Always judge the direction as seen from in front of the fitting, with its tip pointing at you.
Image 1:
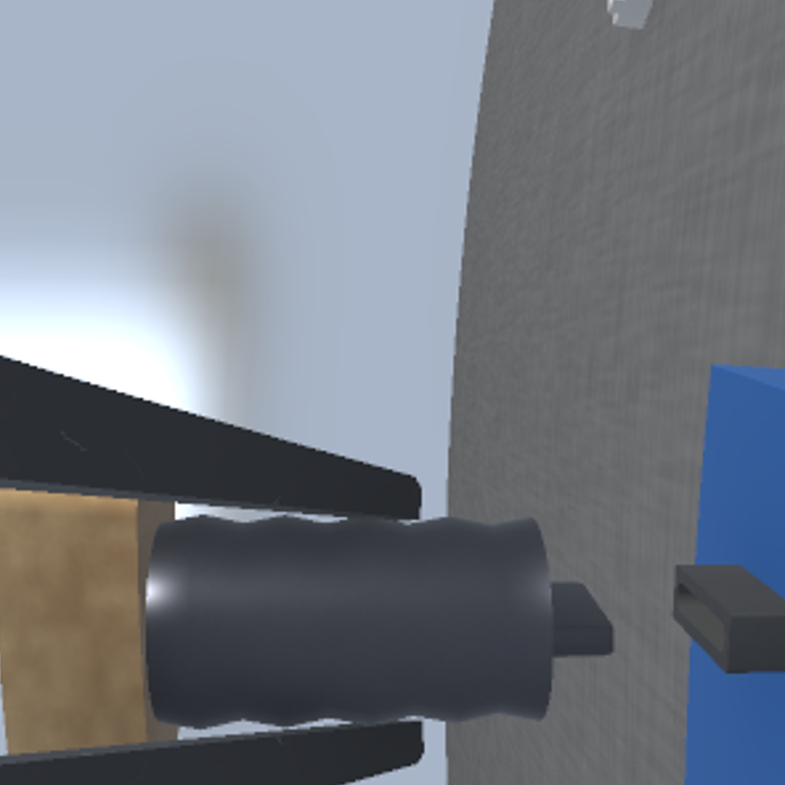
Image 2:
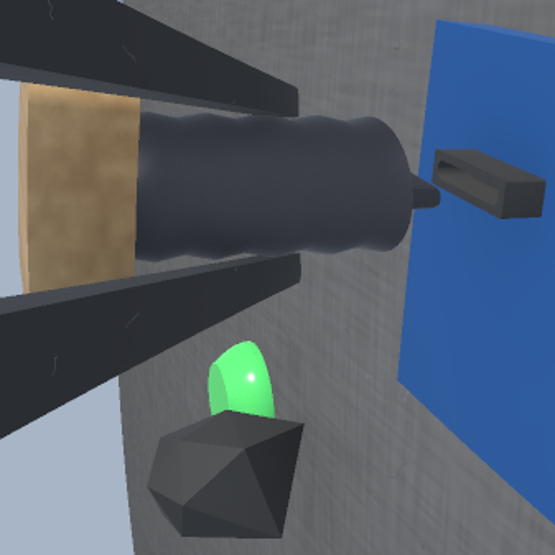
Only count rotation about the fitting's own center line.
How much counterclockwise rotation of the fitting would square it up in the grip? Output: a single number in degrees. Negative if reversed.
-16.1
